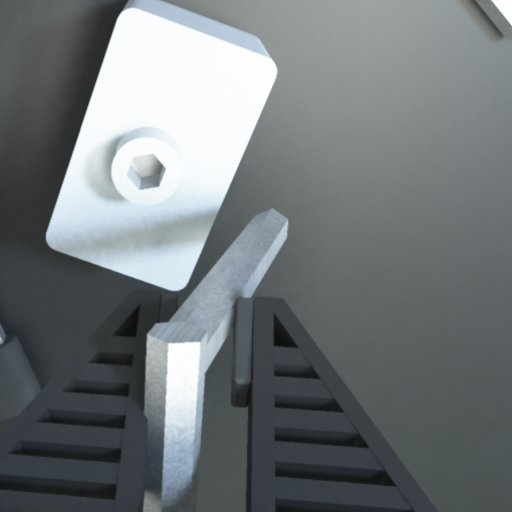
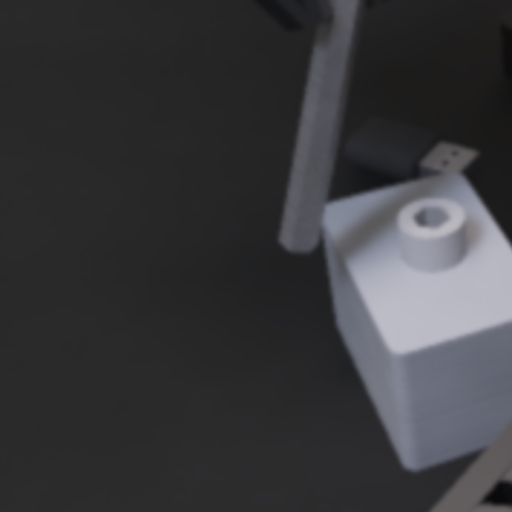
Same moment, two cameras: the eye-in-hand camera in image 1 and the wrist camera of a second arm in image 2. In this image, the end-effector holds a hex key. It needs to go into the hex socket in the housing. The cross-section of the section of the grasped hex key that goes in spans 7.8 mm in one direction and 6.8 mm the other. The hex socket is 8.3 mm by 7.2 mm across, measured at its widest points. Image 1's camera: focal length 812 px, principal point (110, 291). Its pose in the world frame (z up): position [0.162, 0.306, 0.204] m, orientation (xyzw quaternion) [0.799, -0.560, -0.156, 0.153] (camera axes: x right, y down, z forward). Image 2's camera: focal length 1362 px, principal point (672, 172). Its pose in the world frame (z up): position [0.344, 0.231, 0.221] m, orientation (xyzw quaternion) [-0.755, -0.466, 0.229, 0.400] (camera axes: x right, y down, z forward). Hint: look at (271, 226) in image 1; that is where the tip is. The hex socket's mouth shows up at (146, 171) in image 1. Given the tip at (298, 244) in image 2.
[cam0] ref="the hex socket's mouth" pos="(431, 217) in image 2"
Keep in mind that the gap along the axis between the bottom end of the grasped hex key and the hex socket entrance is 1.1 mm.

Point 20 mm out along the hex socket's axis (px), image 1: (142, 203)
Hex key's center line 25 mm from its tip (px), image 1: (247, 259)
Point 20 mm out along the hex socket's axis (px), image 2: (424, 139)
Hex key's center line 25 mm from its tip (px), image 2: (318, 139)
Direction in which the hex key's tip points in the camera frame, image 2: [-0.28, 0.85, 0.44]
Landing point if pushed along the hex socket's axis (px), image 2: (299, 248)
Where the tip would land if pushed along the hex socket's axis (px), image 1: (270, 224)
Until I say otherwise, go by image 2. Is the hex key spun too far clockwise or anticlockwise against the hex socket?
anticlockwise
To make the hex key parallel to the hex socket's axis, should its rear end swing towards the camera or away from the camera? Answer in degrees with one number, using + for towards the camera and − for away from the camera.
3.8
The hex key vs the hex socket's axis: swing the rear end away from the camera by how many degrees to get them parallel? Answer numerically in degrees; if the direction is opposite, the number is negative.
-3.8
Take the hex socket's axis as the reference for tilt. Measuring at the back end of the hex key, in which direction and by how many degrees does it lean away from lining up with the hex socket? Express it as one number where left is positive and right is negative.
-16.1°
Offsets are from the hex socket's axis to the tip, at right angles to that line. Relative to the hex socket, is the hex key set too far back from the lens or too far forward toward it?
Too far forward toward the lens, 4.6 mm.
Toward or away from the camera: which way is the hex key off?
Toward the camera
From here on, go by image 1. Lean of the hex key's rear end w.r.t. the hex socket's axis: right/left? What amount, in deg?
14.7° left
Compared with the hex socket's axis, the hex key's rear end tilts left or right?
Left
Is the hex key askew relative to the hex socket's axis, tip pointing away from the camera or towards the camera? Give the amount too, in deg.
7.7° away
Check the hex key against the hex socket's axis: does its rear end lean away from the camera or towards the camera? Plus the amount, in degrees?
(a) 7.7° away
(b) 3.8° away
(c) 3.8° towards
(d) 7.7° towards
d
